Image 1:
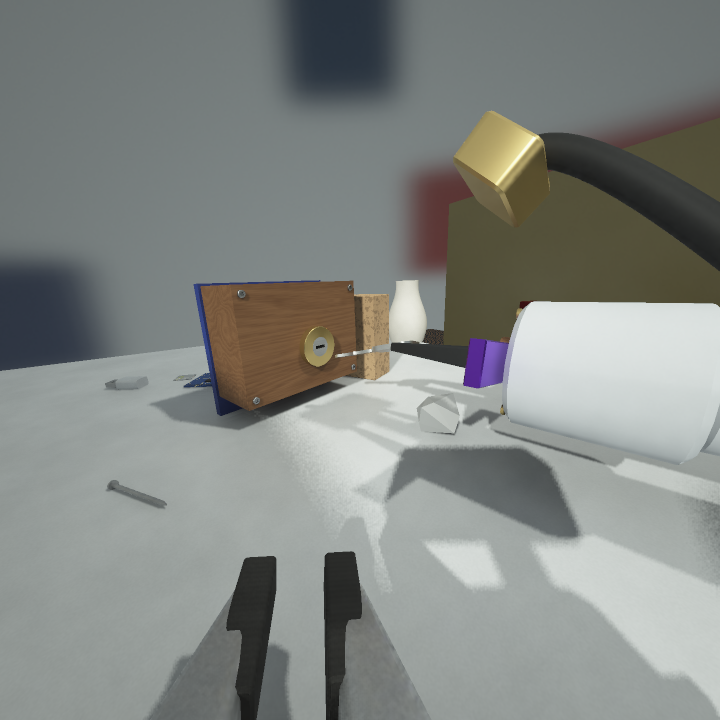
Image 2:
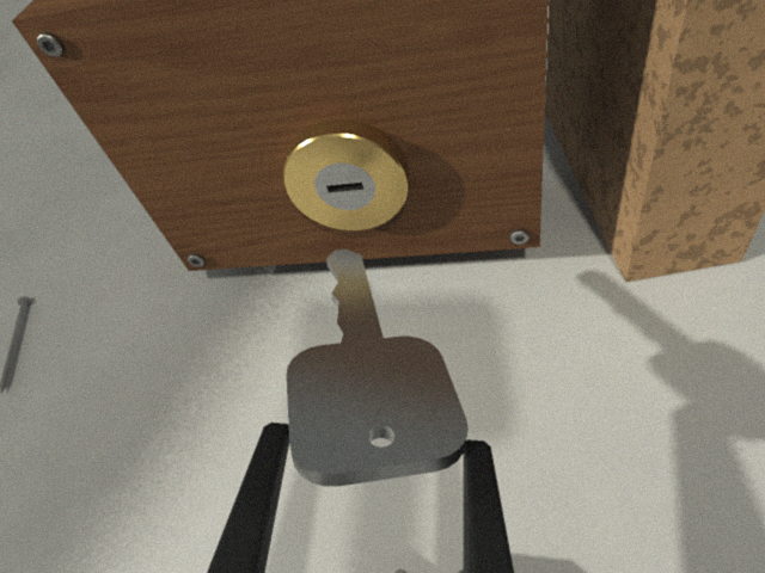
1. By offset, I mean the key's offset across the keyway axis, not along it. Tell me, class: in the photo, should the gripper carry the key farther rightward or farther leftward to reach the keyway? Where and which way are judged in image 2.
It should carry it farther leftward.

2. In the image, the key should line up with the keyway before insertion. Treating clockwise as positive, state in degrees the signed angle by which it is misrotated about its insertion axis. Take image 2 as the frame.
+12°

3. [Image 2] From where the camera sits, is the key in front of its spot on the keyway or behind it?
behind

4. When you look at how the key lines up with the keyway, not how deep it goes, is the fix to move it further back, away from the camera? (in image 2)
No

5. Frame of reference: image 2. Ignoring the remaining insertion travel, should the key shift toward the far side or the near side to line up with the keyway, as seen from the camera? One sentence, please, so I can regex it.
It should shift toward the near side.

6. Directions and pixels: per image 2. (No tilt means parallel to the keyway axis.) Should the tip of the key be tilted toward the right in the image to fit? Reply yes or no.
yes

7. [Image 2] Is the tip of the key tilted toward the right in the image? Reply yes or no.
no

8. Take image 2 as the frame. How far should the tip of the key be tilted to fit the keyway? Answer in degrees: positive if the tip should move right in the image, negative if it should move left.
+12°

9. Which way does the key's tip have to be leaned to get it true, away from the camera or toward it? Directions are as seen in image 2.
Toward

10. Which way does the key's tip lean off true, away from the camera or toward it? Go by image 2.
Away

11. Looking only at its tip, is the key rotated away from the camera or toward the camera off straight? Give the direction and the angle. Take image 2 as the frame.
Away from the camera, 18°
